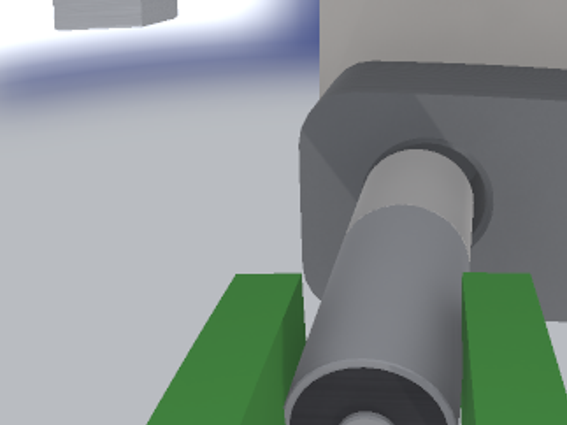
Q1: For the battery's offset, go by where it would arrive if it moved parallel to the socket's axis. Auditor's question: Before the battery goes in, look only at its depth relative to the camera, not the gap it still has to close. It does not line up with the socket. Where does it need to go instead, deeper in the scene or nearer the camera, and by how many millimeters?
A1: Deeper in the scene, 0.7 mm

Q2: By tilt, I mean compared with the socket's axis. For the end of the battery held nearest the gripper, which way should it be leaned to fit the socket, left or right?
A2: right

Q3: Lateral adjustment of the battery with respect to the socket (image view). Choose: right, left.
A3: Right

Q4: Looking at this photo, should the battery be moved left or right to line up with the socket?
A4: It should be moved right.

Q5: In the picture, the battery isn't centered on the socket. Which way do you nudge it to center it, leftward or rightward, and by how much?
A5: Rightward, 1.8 mm

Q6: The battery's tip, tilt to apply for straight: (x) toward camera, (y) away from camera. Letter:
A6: y

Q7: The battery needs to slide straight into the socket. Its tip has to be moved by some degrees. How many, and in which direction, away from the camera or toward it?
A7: 5 degrees, away from the camera.
